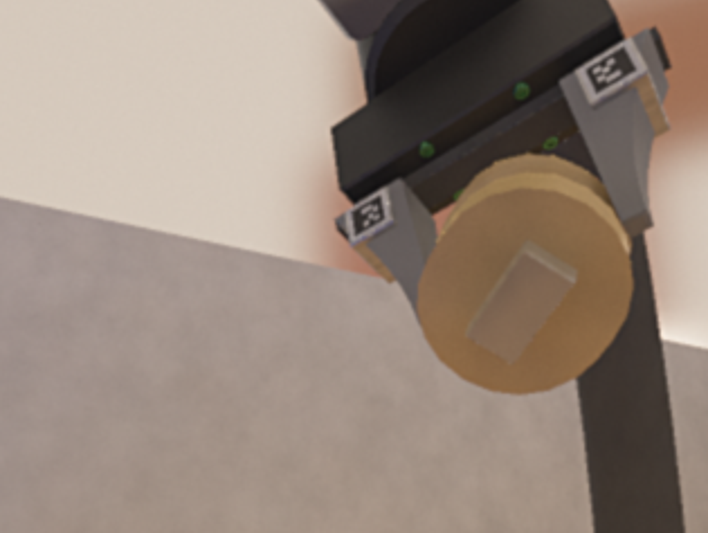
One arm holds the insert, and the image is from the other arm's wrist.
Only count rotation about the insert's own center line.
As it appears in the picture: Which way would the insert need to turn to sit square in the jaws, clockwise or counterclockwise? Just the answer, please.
Clockwise
